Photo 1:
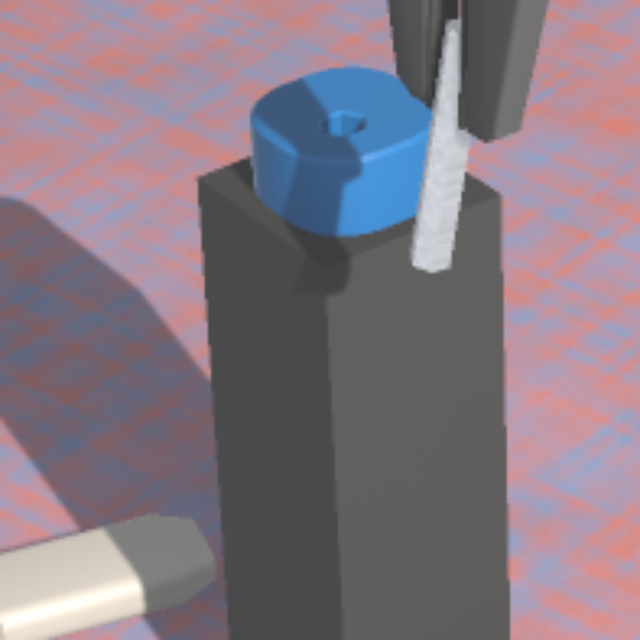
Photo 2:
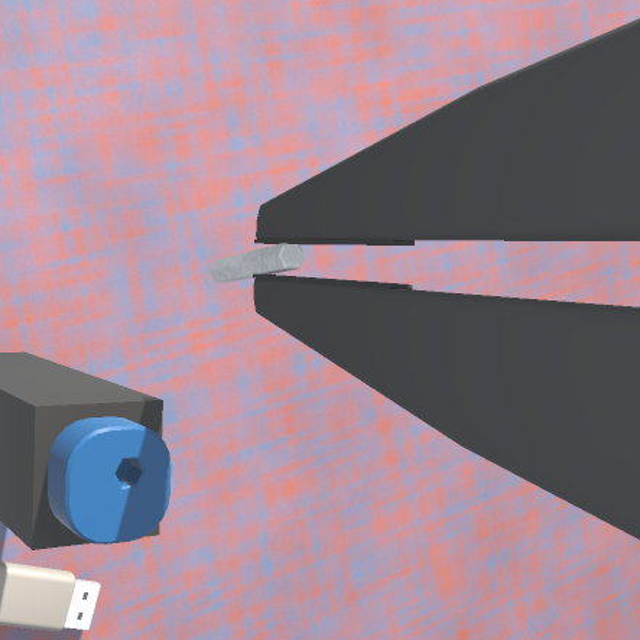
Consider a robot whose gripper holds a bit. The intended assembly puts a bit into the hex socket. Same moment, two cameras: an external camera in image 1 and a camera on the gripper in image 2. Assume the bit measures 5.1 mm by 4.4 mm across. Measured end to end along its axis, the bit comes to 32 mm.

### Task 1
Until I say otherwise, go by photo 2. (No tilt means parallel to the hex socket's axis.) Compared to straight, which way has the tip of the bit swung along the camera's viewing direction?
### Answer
Away from the camera
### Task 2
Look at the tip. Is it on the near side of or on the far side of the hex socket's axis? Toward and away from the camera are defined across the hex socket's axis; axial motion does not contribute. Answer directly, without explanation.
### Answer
Far side
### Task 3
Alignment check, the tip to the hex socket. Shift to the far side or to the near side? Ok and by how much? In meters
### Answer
Near side, 0.0046 m
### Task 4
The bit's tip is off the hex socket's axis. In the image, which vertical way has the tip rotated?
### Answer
Down
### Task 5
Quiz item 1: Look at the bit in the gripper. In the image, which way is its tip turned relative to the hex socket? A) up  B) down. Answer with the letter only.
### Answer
B
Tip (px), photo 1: x=429, y=262
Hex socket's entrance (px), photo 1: x=343, y=123
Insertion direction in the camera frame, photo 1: [0.02, 0.87, 0.49]
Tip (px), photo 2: x=220, y=271
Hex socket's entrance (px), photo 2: x=130, y=472
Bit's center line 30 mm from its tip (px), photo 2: x=287, y=256
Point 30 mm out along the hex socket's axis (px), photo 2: x=201, y=511
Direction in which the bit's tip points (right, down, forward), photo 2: [-0.34, 0.07, 0.94]
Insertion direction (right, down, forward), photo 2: [-0.45, -0.04, 0.89]
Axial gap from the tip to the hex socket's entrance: 0.0050 m
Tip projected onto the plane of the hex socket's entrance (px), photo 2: x=208, y=270
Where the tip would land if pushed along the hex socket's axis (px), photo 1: x=430, y=298
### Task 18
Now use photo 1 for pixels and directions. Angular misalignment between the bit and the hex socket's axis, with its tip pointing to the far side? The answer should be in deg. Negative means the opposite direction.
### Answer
1.4
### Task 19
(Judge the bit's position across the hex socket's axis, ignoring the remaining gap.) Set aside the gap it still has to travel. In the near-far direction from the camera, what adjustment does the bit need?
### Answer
Move it farther from the camera.
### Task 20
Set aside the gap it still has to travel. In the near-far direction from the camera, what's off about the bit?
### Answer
It's too near the camera.
